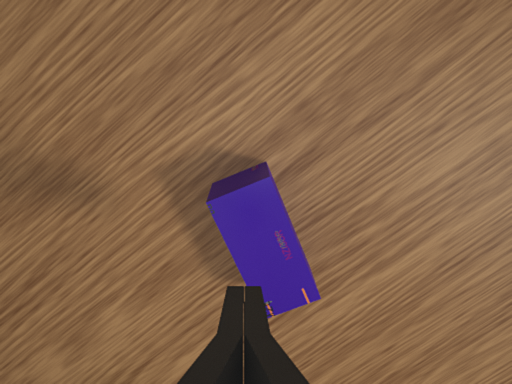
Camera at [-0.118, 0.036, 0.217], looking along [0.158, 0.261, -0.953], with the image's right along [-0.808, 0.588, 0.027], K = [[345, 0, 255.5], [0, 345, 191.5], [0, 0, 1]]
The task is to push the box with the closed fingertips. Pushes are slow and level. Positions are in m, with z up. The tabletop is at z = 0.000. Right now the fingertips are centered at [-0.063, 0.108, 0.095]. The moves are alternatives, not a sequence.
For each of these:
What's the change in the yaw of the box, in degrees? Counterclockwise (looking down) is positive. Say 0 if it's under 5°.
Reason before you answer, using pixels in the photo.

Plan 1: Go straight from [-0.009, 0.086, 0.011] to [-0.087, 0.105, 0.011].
Center of mass: [264, 239]
Path: [158, 249] to [271, 204]
Looking along the push, its line passes 0.017 m left of the center of mass.
Pushing on the left turns it clockwise.
Answer: -48

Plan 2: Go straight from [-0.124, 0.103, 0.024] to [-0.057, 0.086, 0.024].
Center of mass: [264, 239]
Path: [323, 173] to [214, 217]
Looking along the push, its line passes 0.027 m right of the center of mass.
Pushing on the right turns it counterclockwise.
Answer: 53

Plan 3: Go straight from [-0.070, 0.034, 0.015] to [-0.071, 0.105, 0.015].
Center of mass: [264, 239]
Path: [177, 130] to [251, 221]
The line of the push goes through the center of mass.
That leaves almost no lever to turn it.
Answer: 0

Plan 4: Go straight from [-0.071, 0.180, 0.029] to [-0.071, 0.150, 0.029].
Center of mass: [264, 239]
Path: [320, 315] to [294, 282]
The line of the push goes through the center of mass.
That leaves almost no lever to turn it.
Answer: 0

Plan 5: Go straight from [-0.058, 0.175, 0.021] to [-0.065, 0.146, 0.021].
Center of mass: [264, 239]
Path: [297, 312] to [281, 277]
The line of the push goes through the center of mass.
That leaves almost no lever to turn it.
Answer: 0

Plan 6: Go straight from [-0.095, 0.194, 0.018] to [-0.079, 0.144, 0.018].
Center of mass: [264, 239]
Path: [357, 300] to [296, 261]
Looking along the push, its line passes 0.002 m left of the center of mass.
The fingertip meets that side 58° from head-on, so it slides along it, and the force ends up left of the center of mass.
That turns it clockwise.
Answer: -19
